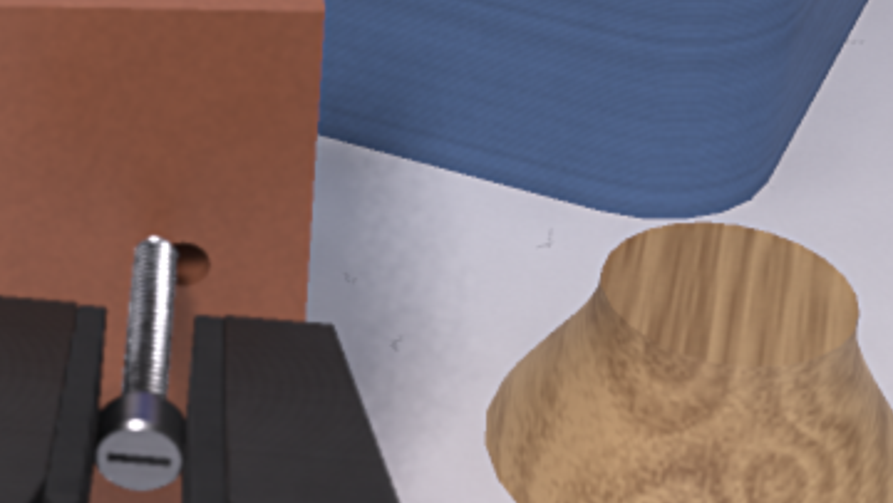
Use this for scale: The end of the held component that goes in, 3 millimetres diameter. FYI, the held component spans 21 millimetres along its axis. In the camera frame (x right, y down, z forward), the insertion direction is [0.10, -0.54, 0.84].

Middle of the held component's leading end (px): [155, 253]
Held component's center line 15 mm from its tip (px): [144, 395]
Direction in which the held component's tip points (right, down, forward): [0.12, -0.58, 0.81]
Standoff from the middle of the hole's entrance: 0.0021 m
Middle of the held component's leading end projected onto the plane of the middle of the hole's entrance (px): [156, 235]

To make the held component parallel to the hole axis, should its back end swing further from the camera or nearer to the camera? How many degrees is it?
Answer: Nearer, 3°

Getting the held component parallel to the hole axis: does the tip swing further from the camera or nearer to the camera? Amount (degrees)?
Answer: Further, 3°

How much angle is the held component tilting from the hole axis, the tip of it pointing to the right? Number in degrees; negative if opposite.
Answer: 1

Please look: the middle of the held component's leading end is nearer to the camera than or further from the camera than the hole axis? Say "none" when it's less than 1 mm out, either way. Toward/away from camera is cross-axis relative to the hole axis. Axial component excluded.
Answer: Nearer
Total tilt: 3°
